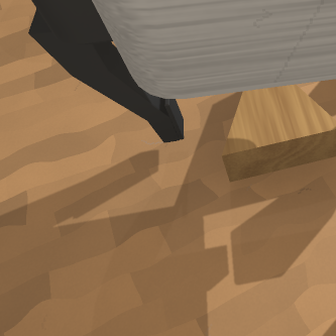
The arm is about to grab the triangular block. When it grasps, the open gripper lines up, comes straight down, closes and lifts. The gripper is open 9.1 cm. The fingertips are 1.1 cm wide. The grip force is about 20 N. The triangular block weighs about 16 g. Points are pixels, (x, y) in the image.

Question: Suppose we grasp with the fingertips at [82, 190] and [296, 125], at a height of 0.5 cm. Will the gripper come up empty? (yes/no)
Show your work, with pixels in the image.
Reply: Way in: a finger hits the triangular block at [300, 112].
Answer: yes
